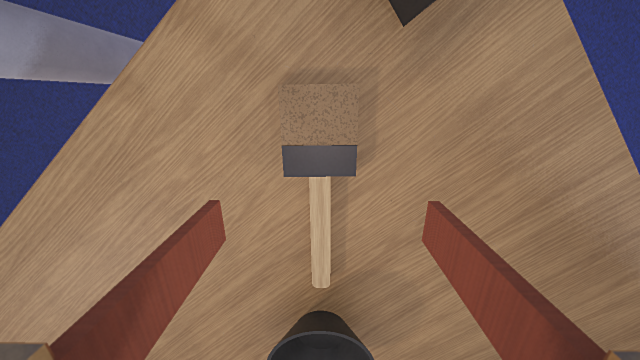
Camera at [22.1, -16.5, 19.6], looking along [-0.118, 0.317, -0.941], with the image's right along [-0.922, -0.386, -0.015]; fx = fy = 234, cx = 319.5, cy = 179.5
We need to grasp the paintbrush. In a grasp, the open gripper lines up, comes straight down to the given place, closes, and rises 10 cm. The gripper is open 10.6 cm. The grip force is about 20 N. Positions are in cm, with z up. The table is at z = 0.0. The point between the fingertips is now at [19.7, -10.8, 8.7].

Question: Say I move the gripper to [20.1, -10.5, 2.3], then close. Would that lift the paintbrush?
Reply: No

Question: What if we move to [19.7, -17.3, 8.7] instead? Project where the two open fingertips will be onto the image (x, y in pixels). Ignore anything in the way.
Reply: [260, 101] and [502, 100]

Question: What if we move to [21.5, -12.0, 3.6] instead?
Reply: [232, 163] and [381, 163]

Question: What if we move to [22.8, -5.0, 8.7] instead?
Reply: [148, 281] and [326, 282]

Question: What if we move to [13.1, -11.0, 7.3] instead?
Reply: [337, 243] and [510, 244]

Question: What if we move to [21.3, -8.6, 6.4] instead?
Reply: [205, 222] and [370, 223]

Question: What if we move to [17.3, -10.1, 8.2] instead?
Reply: [264, 240] and [451, 241]

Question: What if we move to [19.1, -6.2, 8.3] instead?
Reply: [216, 283] and [390, 284]
